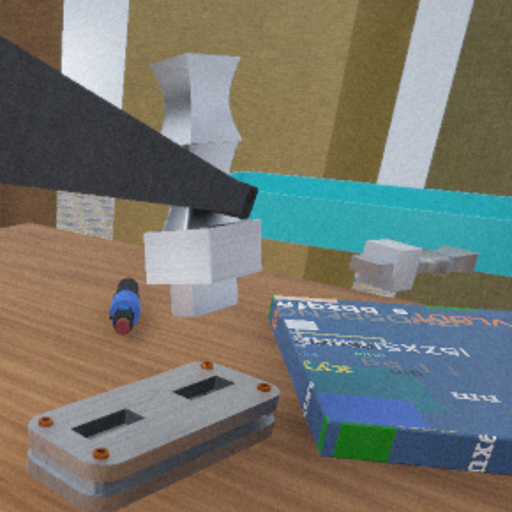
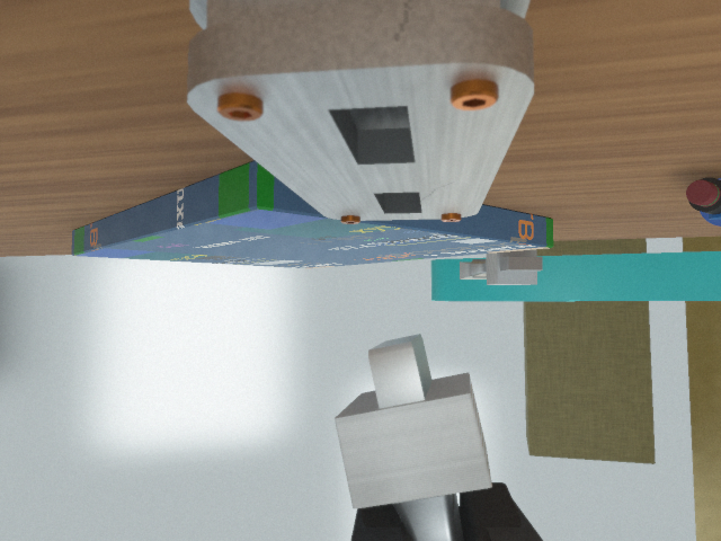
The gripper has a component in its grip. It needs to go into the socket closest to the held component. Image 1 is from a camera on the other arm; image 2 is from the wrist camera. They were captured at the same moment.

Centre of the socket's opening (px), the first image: (204, 387)
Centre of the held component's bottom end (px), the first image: (205, 310)
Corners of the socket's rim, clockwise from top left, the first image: (171, 391), (216, 375), (236, 383), (191, 400)
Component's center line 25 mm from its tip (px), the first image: (201, 219)
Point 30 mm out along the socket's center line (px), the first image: (218, 291)
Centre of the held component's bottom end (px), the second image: (396, 341)
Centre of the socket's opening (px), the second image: (400, 204)
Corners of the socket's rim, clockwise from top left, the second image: (373, 193), (419, 191), (422, 213), (384, 213)
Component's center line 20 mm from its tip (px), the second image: (422, 454)
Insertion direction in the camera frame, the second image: [0.00, -1.00, 0.08]
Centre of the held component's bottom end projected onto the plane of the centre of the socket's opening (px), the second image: (396, 198)
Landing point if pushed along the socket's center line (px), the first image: (193, 392)

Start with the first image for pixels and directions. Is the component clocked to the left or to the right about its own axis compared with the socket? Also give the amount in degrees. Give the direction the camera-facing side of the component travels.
3 deg right

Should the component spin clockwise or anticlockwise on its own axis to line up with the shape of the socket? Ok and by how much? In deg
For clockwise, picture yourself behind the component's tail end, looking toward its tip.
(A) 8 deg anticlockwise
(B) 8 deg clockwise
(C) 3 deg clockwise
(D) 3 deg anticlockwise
C

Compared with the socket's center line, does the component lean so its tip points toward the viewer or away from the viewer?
Toward

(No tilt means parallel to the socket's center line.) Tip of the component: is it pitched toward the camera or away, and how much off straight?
Toward, 7°

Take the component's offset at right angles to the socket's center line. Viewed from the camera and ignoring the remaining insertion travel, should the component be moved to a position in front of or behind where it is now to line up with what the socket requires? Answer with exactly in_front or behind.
behind

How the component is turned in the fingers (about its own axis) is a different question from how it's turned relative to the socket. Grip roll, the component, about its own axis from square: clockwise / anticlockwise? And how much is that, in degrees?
11 deg anticlockwise

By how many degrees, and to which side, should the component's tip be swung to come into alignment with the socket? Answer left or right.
10 degrees, left
